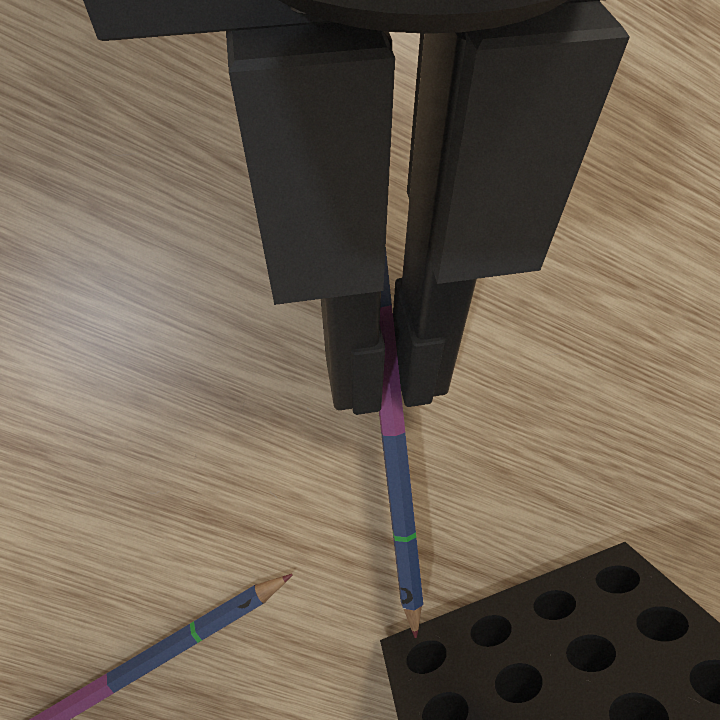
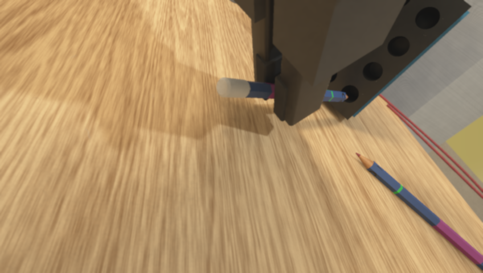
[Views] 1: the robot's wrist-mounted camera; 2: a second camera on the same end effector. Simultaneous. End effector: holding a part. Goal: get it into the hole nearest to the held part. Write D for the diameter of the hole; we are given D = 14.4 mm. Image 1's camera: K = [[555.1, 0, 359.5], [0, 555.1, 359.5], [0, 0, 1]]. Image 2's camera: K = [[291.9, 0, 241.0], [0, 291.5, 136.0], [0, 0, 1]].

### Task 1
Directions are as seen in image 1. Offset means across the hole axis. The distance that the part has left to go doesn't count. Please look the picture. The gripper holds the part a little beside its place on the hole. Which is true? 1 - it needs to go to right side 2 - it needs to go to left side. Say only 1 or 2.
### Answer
1
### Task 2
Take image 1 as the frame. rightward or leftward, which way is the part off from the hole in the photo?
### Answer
leftward
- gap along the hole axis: 8 mm
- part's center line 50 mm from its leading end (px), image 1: x=400, y=502
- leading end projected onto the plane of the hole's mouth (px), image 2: x=349, y=95
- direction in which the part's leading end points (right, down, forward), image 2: [0.63, -0.08, 0.77]
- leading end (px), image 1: x=415, y=637
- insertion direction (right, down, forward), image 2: [0.50, -0.25, 0.83]
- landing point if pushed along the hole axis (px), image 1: x=422, y=655
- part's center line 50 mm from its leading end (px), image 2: x=320, y=95
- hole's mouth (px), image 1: x=426, y=656
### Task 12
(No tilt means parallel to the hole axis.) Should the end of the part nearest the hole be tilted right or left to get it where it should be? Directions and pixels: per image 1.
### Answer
right
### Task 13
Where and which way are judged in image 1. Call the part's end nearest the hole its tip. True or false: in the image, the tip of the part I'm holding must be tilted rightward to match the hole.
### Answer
True
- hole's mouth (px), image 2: x=349, y=94
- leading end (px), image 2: x=347, y=97
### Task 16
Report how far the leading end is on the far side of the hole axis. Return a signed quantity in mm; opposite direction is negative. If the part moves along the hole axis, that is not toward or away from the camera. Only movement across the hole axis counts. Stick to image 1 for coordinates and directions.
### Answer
1
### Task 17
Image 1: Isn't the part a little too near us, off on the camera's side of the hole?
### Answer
No
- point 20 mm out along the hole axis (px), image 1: x=407, y=608
